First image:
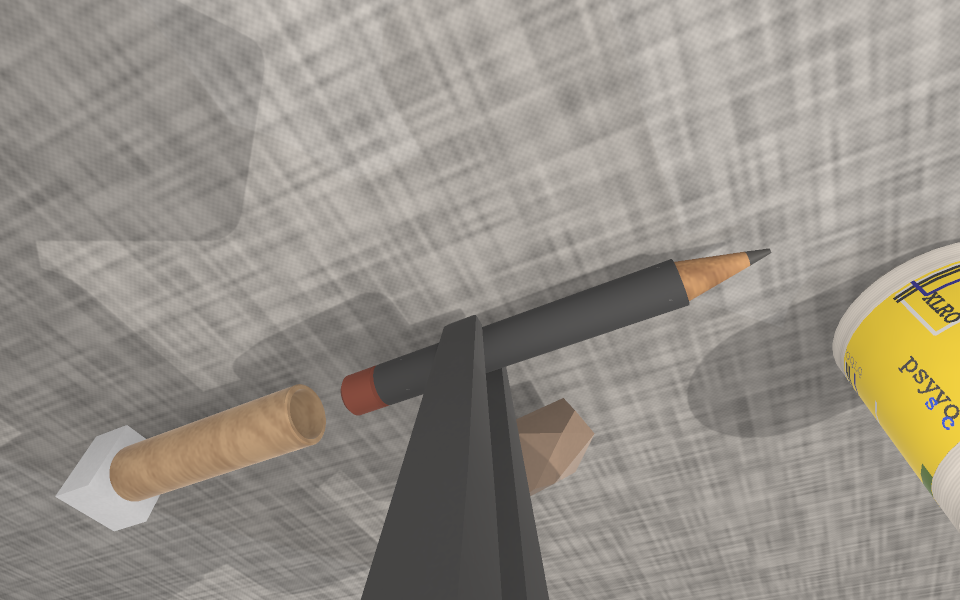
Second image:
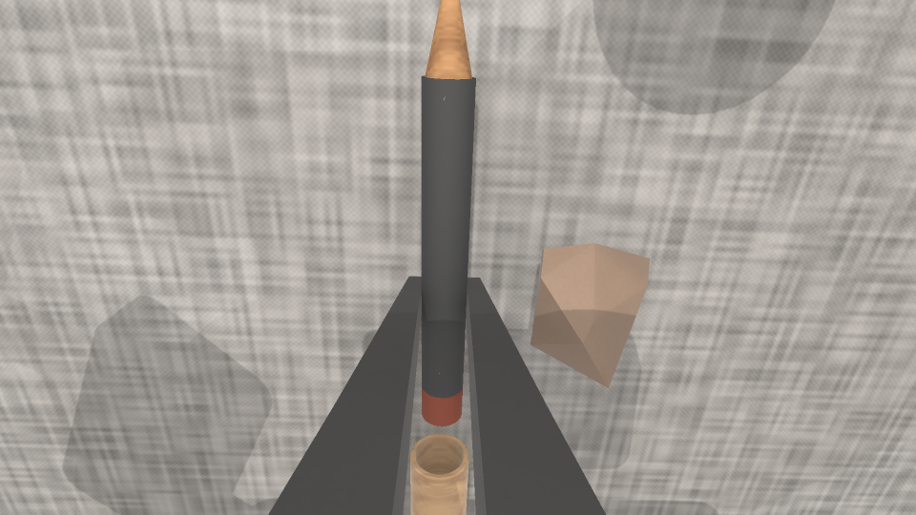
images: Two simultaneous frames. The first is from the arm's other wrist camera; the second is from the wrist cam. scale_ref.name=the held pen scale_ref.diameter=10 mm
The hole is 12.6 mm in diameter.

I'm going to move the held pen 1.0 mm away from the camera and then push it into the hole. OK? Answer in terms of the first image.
No. That move goes the wrong way. Shift the held pen 1.0 mm towards the camera. Then push it straight in.
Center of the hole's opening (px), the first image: [307, 413]
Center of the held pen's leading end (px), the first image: [350, 396]
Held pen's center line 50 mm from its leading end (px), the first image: [544, 329]
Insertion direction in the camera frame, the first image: [-0.90, 0.34, 0.27]
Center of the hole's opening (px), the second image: [439, 454]
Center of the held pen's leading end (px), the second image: [441, 414]
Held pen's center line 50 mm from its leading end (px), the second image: [445, 227]
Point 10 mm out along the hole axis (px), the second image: [440, 424]
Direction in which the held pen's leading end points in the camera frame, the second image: [-0.03, 0.91, 0.42]
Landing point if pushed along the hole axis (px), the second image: [440, 451]
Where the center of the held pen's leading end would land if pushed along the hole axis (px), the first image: [309, 410]
